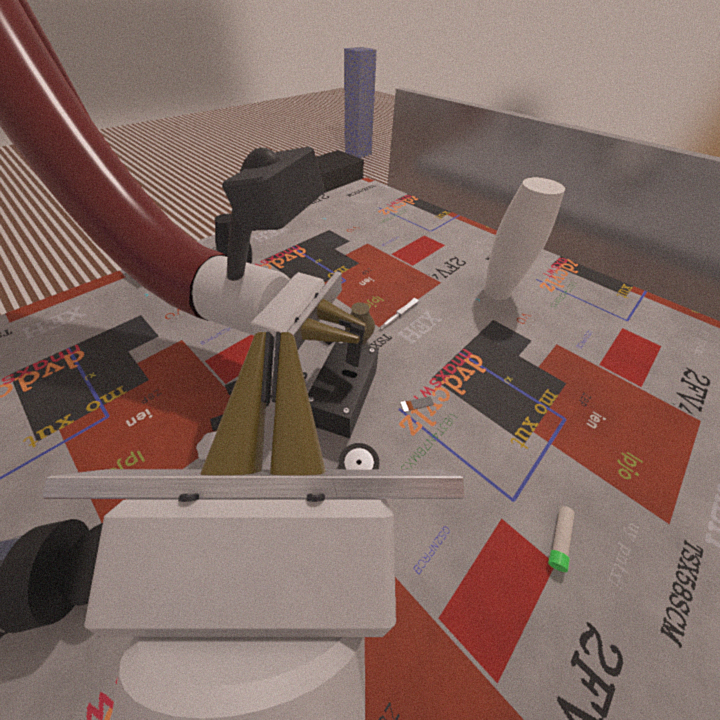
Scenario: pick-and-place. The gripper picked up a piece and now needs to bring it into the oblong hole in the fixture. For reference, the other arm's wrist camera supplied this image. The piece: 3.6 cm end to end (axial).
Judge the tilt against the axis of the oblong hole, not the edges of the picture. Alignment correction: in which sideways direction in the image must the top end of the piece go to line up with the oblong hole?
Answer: Left

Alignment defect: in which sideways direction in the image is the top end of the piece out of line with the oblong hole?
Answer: Right

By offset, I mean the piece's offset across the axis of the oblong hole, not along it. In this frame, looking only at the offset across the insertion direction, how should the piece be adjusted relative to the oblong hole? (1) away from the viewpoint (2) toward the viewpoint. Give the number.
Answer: 1

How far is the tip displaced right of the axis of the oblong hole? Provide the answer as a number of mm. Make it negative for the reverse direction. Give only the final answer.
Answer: 2.3

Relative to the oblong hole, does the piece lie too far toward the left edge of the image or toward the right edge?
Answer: It lies too far toward the right edge.

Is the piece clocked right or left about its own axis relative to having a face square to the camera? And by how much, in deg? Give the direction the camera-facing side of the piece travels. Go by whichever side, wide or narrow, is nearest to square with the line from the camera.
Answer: Left, 33 degrees

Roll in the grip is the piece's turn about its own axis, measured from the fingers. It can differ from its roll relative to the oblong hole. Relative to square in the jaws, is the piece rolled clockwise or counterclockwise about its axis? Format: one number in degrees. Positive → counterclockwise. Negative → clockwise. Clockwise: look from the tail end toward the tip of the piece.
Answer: -15

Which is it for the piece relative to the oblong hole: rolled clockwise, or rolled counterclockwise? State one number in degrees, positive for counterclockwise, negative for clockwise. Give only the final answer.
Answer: -19

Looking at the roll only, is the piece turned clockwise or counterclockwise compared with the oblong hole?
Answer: Clockwise

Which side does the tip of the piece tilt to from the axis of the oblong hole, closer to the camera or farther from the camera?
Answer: Closer

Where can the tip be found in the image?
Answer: (352, 363)

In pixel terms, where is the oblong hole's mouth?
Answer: (349, 373)

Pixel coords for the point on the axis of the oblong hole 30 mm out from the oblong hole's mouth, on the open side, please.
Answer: (349, 352)

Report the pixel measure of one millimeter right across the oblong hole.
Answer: 1.1

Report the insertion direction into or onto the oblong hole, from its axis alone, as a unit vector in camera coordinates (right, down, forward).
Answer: [-0.03, 0.65, 0.76]

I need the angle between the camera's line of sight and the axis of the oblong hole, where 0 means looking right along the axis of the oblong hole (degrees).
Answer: 38 degrees

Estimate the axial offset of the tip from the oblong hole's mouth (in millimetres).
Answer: 17.4 mm

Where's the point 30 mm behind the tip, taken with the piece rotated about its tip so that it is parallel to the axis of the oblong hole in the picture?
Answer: (352, 339)

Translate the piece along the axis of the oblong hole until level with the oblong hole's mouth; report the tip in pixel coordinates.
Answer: (351, 375)
